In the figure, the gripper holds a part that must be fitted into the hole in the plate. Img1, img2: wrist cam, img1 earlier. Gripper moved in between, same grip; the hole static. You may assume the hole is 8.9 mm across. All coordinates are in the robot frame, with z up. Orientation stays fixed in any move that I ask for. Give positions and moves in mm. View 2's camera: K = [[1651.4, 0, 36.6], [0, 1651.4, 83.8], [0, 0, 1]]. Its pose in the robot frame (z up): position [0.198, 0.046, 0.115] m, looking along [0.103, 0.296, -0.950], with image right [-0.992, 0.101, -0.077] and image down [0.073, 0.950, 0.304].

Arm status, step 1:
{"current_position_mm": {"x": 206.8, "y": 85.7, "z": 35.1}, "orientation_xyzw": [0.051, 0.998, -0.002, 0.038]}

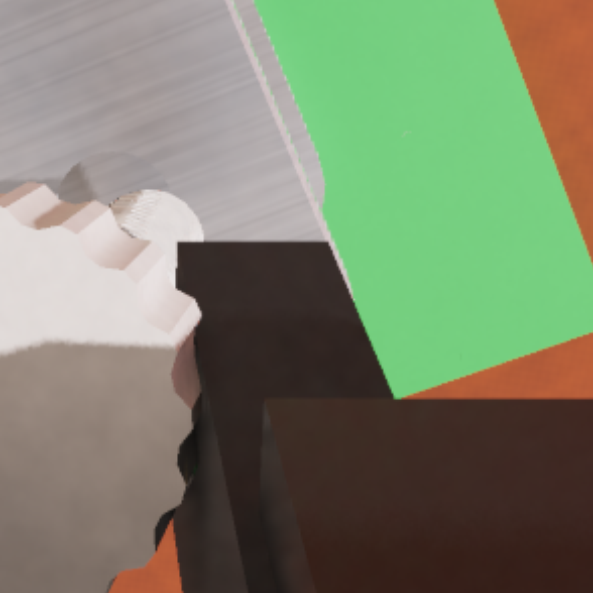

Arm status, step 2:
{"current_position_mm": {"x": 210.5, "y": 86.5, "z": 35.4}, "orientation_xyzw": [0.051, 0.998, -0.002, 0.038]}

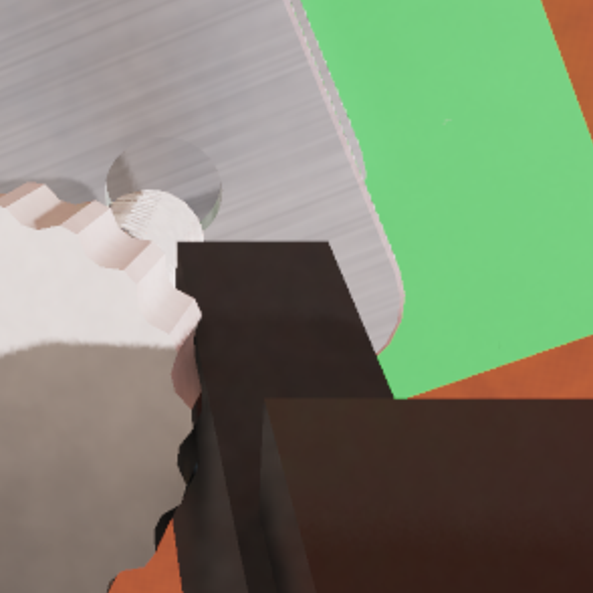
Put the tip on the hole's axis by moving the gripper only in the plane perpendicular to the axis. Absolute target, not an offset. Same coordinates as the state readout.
{"x": 209.6, "y": 86.1, "z": 35.4}

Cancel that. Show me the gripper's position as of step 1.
{"x": 206.8, "y": 85.7, "z": 35.1}
